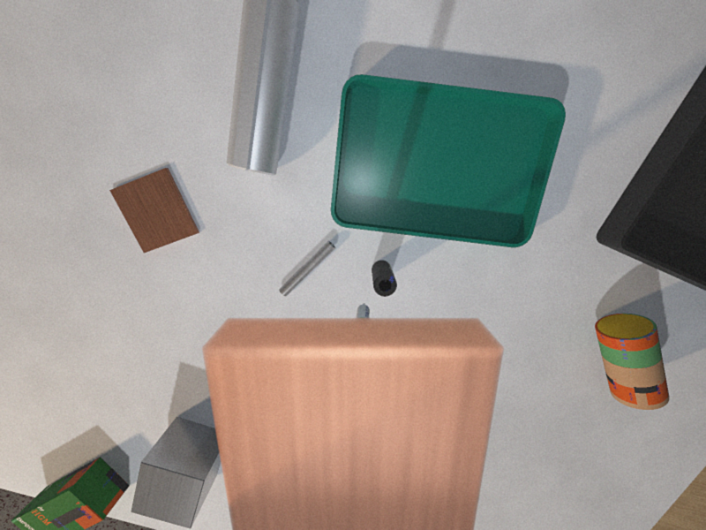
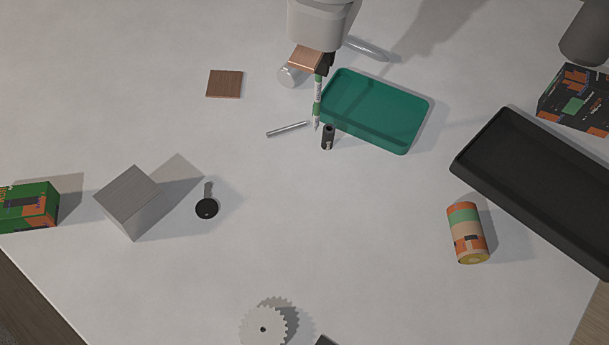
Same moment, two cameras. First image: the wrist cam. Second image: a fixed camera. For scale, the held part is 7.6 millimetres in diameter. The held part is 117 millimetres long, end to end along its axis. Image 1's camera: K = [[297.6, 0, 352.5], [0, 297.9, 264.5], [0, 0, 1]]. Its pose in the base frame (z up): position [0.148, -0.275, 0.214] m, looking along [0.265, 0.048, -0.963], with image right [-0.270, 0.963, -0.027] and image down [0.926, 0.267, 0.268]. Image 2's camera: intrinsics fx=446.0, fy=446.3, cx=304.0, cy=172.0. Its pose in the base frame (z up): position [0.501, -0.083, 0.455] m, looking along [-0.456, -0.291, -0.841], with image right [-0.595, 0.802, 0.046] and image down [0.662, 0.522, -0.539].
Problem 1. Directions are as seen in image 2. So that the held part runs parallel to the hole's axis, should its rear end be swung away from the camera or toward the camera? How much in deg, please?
toward, 3°
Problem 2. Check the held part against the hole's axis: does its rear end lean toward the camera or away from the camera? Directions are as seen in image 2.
away
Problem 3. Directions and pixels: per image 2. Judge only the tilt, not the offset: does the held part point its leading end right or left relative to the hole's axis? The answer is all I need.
right
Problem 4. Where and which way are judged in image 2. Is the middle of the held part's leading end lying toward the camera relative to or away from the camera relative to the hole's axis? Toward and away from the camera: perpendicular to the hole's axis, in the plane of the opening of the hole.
toward
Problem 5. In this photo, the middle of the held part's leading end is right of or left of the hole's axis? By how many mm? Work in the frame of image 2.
left, 16 mm
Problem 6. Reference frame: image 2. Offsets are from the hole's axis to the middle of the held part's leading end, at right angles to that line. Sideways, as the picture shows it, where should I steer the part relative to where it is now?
Further right
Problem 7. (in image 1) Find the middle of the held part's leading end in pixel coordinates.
(364, 303)
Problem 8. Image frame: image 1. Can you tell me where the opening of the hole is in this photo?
(385, 285)
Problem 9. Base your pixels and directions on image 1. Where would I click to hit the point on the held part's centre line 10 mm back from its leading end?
(363, 309)
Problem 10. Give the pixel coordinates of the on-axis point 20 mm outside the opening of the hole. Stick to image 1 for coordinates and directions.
(387, 297)
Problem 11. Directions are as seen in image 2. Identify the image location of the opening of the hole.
(329, 128)
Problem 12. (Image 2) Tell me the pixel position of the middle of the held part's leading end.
(315, 131)
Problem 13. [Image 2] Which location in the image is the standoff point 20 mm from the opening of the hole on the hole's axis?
(330, 117)
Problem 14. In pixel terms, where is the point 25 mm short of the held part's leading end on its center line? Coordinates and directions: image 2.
(316, 117)
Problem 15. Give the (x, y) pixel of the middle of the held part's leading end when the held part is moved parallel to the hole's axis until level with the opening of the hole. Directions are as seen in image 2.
(315, 132)
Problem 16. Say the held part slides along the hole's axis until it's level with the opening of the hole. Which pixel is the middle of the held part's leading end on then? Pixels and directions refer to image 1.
(363, 302)
